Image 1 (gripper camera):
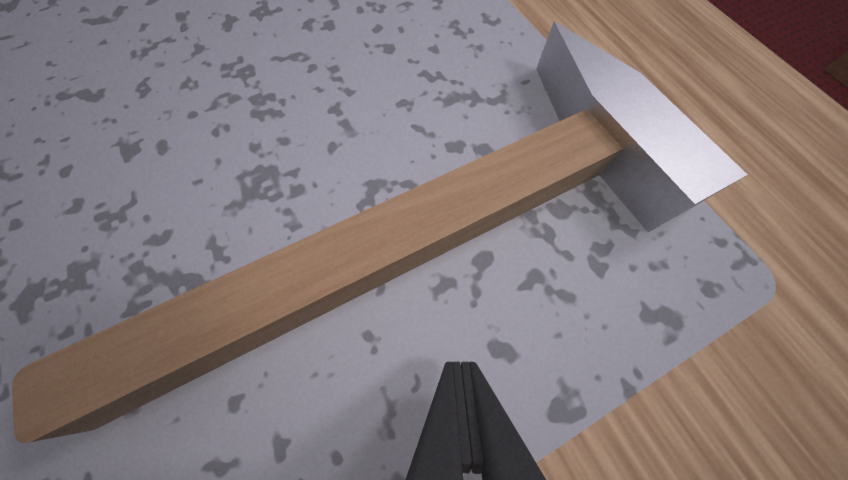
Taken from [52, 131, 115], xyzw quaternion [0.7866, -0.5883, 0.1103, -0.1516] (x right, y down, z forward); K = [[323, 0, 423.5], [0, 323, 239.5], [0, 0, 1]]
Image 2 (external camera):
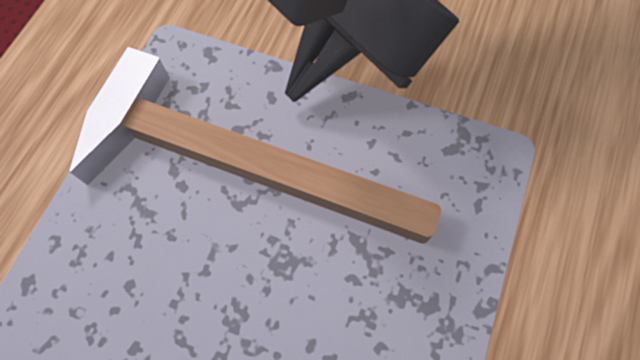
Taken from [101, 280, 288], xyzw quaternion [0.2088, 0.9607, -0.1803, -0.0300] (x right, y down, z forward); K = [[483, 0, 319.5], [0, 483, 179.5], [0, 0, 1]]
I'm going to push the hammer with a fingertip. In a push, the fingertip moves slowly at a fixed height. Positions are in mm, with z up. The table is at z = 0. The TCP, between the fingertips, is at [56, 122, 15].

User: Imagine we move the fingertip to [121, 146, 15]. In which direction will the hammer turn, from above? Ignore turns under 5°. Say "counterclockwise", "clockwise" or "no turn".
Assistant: clockwise
